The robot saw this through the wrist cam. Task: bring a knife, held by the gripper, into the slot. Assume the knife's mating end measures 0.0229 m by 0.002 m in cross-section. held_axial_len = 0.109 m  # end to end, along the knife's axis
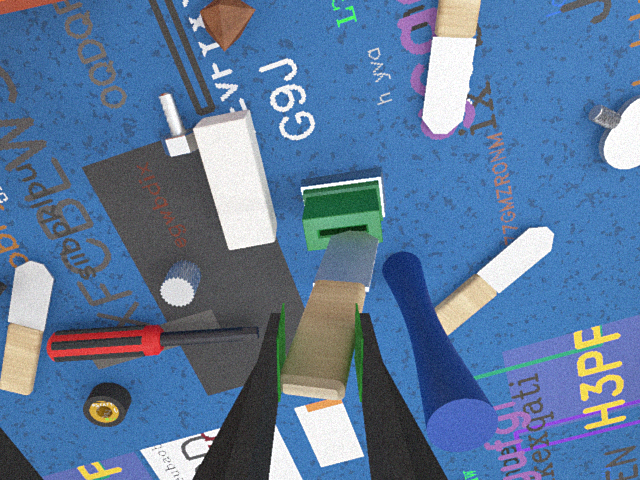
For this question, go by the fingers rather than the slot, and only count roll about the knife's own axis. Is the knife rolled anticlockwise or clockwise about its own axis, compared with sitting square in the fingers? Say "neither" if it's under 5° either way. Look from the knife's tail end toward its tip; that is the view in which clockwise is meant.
neither

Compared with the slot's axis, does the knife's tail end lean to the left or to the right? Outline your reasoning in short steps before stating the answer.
Tip at (356, 232)
50 mm back along its center line: (340, 286)
If it were straight, that would be at (359, 284)
The difference has a component of 18.4 px to the left
At about 2.46 px/mm, that's 18.4 / 2.46 = 7.5 mm
Its tail end leans asin(7.5 / 50) = 9° that way, so its tip points to the right
Answer: Left

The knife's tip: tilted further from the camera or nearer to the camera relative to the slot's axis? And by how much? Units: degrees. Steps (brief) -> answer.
Tip at (356, 232)
50 mm back along its center line: (340, 286)
If it were straight, that would be at (359, 284)
The difference has a component of 2.9 px further from the camera
At about 2.11 px/mm, that's 2.9 / 2.11 = 1.4 mm
Its tail end leans asin(1.4 / 50) = 2° that way, so its tip points nearer to the camera
Answer: Nearer, 2°

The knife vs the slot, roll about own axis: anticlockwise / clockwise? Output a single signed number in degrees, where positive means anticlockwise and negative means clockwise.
-7

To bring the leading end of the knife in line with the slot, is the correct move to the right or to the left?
Left
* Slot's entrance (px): (342, 231)
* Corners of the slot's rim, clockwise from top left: (318, 231), (366, 225), (367, 231), (319, 237)
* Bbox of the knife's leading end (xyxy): [349, 230, 364, 233]
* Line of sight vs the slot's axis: 25°
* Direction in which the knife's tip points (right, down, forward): [0.20, -0.46, 0.87]
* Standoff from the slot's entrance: 3.1 mm
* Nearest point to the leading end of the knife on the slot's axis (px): (342, 233)
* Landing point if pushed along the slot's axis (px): (356, 229)
